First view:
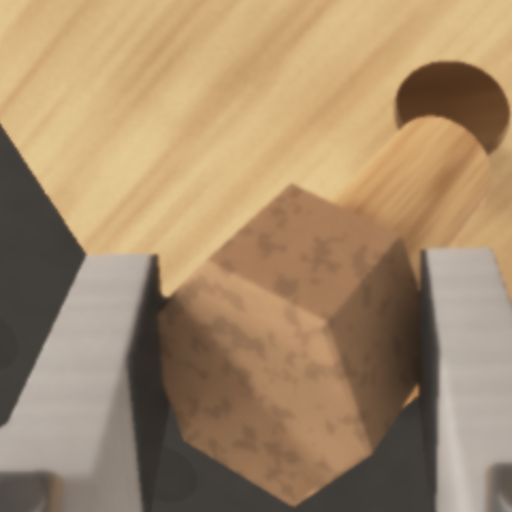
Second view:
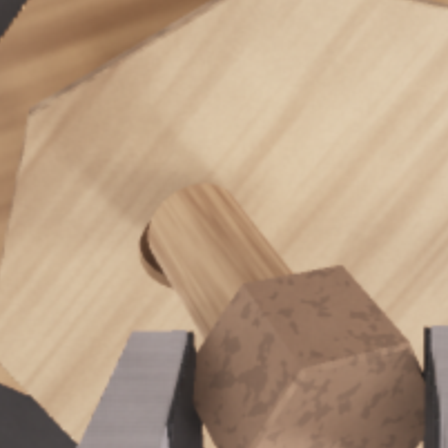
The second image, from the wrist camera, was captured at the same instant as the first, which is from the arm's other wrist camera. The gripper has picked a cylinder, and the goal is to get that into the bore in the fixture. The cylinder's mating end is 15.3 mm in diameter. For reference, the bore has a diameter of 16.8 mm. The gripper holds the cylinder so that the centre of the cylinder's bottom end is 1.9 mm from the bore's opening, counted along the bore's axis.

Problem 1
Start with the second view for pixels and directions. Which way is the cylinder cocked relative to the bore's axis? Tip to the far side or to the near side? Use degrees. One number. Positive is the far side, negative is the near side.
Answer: -2

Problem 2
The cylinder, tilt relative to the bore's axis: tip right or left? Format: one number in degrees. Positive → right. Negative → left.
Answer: -18

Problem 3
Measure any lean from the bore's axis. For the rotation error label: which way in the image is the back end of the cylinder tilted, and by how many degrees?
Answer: Right, 18°

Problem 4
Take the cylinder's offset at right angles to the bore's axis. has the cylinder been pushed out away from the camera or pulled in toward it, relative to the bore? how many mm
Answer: pulled in toward the camera, 6.6 mm

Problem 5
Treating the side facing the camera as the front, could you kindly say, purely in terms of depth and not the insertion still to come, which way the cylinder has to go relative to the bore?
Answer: Toward the back
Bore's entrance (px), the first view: [451, 113]
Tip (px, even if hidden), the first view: [446, 159]
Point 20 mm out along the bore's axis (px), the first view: [438, 191]
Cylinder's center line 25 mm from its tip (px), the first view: [367, 250]
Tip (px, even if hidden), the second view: [190, 219]
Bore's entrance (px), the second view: [190, 247]
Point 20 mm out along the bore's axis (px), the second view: [195, 324]
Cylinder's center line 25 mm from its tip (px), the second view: [251, 309]
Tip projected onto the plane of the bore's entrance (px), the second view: [189, 213]
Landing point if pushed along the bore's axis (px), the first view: [447, 153]
